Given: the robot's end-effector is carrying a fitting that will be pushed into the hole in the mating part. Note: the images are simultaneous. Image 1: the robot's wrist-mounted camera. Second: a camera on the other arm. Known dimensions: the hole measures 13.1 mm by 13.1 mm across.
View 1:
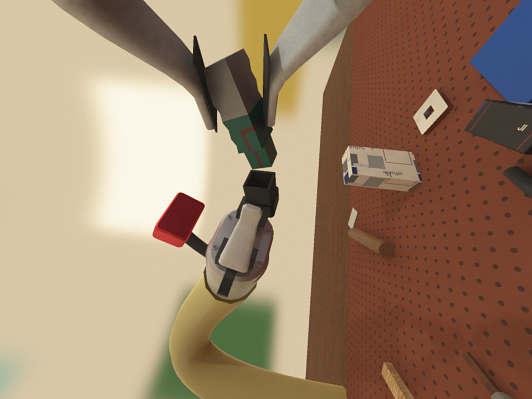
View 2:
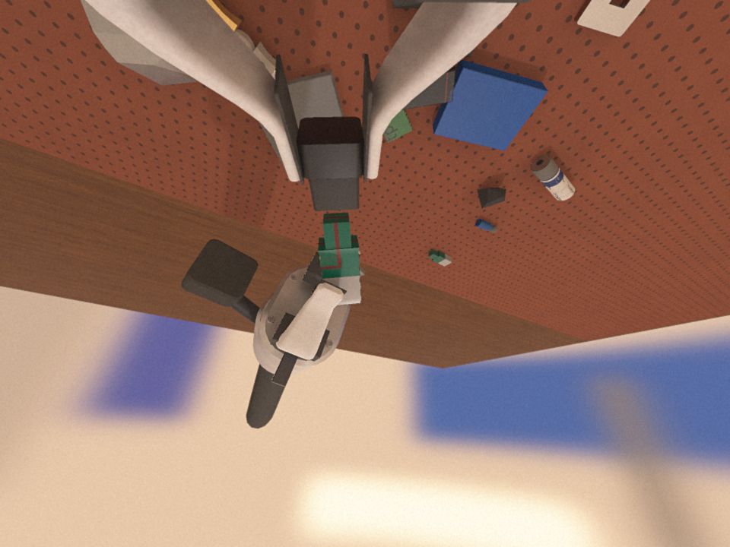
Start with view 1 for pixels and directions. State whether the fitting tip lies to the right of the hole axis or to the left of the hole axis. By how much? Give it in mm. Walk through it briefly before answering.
Tip at (265, 161), hole at (259, 179)
Gap along the axis ≈ 14.1 mm
Pushed straight in, it lands at (267, 181)
Its miss has a component of 7.3 px to the right
Scale that way ≈ 1.68 px/mm
Offset = 7.3 / 1.68 = 4.3 mm
Answer: right, 4.3 mm
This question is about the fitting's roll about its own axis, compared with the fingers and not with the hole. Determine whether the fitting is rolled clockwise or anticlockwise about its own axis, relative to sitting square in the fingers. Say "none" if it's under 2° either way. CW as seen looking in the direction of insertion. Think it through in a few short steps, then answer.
Across its tip, its midline runs from (256, 163) to (274, 160)
Square in the fingers, that would run from (255, 165) to (274, 158)
So it's rolled about 24° clockwise
Answer: clockwise
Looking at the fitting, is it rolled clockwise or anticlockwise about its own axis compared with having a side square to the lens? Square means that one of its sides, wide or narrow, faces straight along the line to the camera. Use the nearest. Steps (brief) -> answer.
Across its tip, its midline runs from (256, 163) to (274, 160)
Square to the camera, that would run from (255, 166) to (274, 157)
So it's rolled about 29° clockwise
Answer: clockwise
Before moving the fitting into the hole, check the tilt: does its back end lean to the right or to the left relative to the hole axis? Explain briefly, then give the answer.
Tip at (265, 161)
30 mm back along its center line: (240, 104)
If it were straight, that would be at (259, 101)
The difference has a component of 18.4 px to the left
At about 2.38 px/mm, that's 18.4 / 2.38 = 7.7 mm
Its back end leans asin(7.7 / 30) = 15° that way, so its tip points to the right
Answer: left
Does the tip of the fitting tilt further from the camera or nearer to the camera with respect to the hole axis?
nearer
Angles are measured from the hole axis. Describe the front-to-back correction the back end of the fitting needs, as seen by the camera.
Leaning toward the camera
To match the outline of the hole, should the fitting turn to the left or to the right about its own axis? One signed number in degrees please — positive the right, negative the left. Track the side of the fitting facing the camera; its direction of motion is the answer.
+2
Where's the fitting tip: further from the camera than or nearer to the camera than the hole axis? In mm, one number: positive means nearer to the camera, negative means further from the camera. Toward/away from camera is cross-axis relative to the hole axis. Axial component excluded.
+2.9
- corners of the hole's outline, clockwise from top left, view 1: (252, 171), (272, 173), (267, 188), (245, 185)
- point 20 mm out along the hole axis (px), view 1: (255, 150)
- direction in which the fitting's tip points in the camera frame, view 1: [0.34, 0.69, 0.64]
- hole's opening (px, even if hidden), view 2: (336, 196)
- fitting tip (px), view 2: (335, 217)
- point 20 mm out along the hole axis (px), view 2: (339, 235)
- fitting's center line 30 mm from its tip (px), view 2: (341, 273)
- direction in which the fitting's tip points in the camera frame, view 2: [-0.02, -0.81, -0.58]
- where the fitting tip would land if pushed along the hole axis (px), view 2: (333, 189)
